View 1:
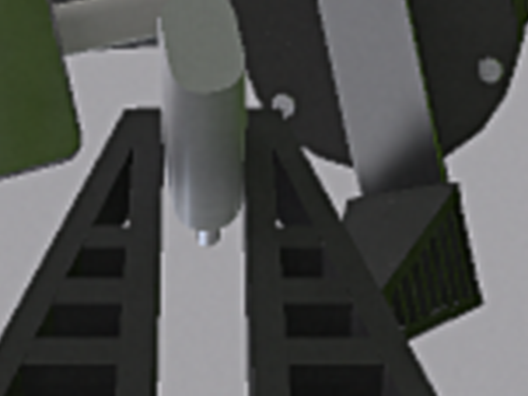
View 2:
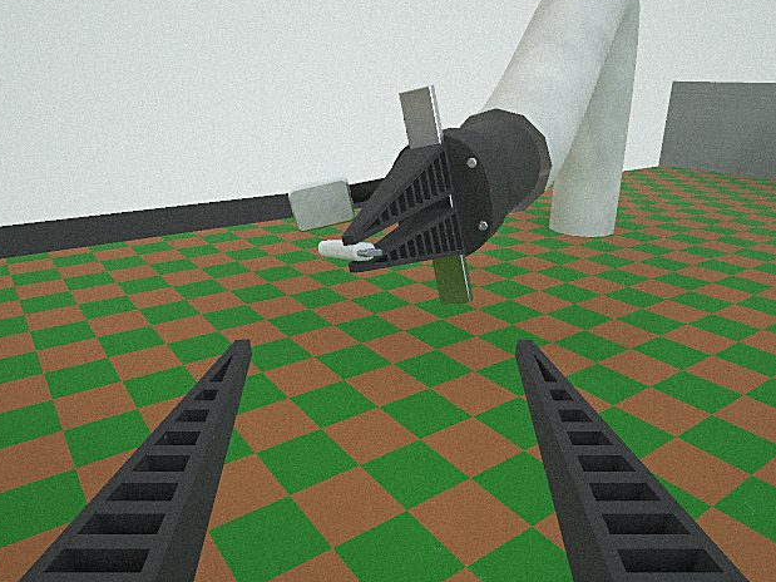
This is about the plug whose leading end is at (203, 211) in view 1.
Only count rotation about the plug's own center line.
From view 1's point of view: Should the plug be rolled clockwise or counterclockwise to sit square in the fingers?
clockwise
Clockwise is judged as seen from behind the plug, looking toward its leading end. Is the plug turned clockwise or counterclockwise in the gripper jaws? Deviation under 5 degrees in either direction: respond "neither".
counterclockwise
